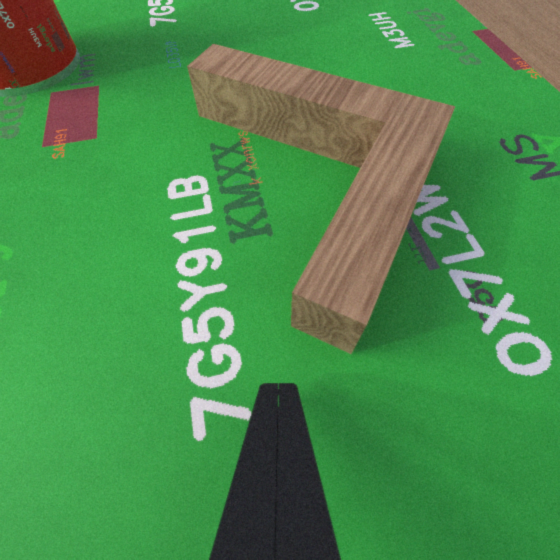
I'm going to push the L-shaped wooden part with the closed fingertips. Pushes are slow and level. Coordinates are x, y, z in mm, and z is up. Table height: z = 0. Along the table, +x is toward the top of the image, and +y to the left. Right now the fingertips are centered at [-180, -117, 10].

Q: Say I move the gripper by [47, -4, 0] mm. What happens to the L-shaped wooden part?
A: It slides along with almost no turn.

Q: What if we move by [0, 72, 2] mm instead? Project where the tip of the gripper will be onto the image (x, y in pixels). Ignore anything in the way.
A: [69, 385]
